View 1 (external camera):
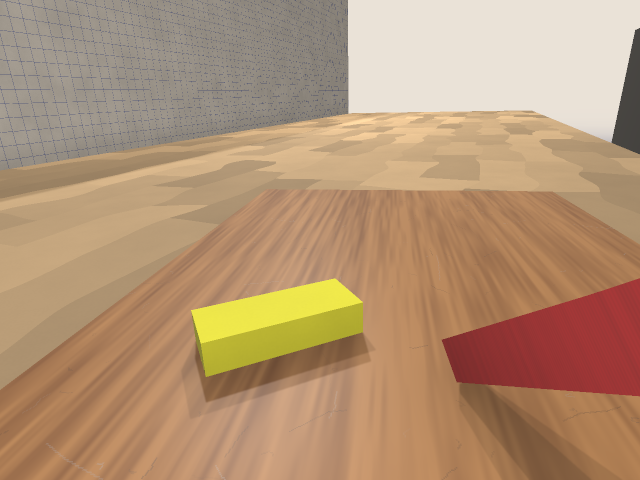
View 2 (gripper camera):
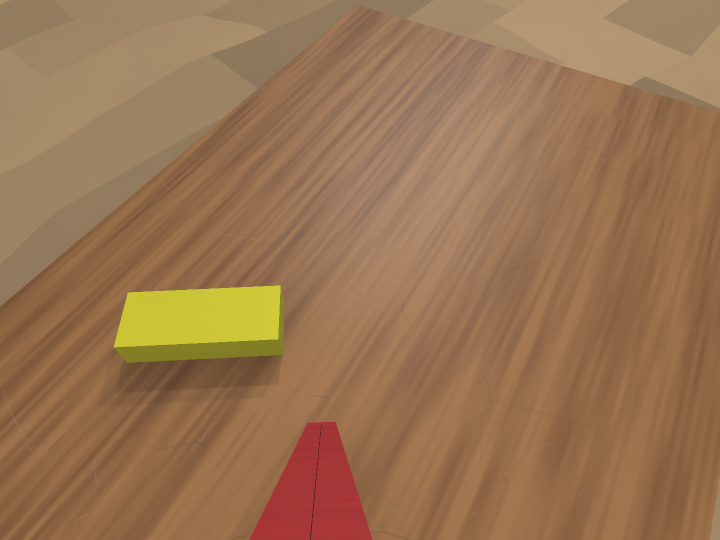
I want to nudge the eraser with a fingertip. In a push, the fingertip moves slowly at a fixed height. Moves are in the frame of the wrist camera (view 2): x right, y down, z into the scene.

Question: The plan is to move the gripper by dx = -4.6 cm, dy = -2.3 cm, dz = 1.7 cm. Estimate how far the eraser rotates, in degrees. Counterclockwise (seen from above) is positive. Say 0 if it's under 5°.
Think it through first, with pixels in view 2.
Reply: The push goes from (322, 436) to (183, 345).
In view 2, it goes mostly left.
The center of mass is at (205, 323).
The push's line passes below the center of mass.
Pushing left, below the center of mass, turns it clockwise.
Answer: -11
